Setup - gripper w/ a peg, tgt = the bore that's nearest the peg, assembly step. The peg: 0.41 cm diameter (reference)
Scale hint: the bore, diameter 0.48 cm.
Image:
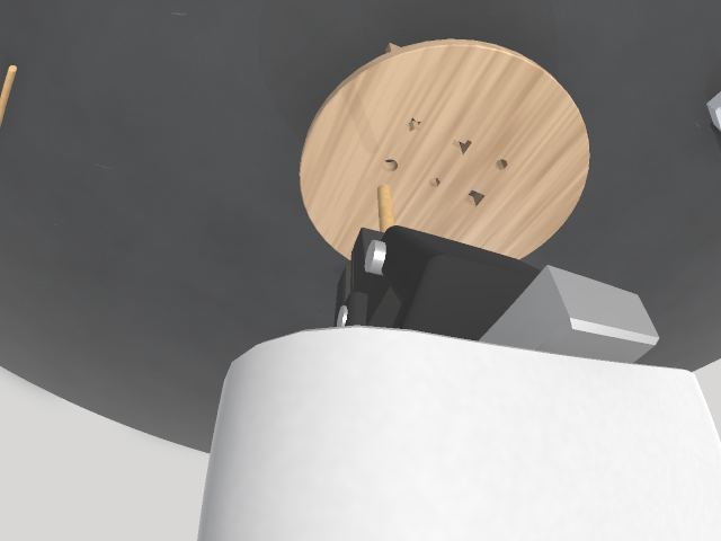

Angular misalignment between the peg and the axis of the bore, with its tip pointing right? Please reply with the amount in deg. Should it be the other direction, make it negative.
-1
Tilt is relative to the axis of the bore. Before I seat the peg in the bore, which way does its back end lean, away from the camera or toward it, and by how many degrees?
Toward the camera, by 5 degrees.
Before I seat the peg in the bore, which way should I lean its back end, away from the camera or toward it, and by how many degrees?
Away from the camera, by 5 degrees.
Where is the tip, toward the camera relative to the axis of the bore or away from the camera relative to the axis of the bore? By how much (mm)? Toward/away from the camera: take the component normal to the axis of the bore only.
away, 3.6 mm
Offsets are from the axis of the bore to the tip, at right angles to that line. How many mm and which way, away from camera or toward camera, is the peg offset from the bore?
3.6 mm away from the camera.
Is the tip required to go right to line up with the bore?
yes
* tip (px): [383, 189]
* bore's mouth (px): [389, 165]
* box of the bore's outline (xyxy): [382, 159, 397, 171]
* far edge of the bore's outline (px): [390, 171]
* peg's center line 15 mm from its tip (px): [386, 220]
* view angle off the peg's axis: 34 degrees
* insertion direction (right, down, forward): [0.01, -0.78, 0.62]
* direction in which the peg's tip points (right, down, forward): [0.00, -0.72, 0.70]
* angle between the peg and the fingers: 0 degrees
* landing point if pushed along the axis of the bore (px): [383, 175]
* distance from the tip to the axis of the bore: 4.3 mm
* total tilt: 6 degrees
